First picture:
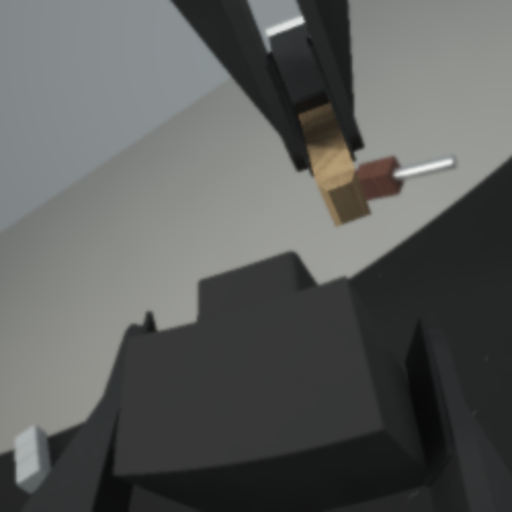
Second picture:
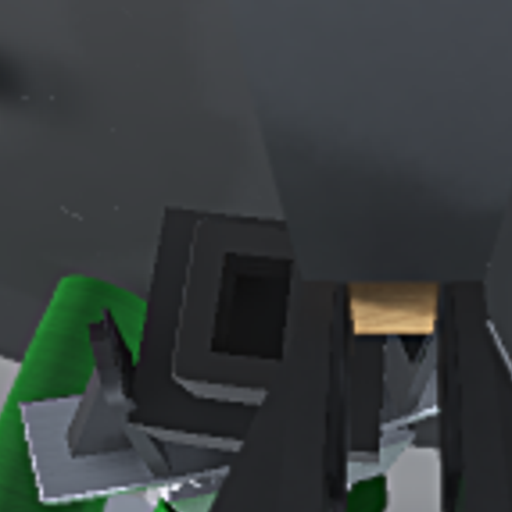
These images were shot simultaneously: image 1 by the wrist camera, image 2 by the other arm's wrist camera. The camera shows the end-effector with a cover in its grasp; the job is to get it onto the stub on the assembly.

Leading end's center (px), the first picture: (272, 300)
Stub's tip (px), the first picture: (346, 204)
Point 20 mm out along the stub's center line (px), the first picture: (370, 279)
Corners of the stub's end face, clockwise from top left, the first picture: (327, 190), (351, 182), (364, 216), (342, 224)
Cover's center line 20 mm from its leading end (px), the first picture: (283, 399)
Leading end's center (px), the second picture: (252, 305)
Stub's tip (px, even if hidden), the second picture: (393, 281)
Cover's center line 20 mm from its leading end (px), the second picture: (268, 337)
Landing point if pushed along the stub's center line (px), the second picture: (232, 265)
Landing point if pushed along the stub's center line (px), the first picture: (265, 237)
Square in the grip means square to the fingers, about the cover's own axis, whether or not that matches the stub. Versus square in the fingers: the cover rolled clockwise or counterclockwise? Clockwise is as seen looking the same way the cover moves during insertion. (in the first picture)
Counterclockwise
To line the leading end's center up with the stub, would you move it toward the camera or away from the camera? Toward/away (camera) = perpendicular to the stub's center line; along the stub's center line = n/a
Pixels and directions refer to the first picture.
Toward
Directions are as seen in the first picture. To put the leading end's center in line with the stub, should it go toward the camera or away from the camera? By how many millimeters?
5 mm toward
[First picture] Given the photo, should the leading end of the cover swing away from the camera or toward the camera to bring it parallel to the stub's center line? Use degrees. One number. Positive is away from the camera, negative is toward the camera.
2
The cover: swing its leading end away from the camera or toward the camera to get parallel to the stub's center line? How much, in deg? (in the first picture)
2° away
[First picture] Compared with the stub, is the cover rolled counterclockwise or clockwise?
Counterclockwise
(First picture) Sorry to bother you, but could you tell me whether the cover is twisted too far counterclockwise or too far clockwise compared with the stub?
Counterclockwise
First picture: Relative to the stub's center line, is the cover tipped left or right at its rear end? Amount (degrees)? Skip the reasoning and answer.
1° left
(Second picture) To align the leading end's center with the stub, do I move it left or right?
Right
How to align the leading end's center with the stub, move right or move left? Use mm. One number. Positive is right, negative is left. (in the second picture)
17
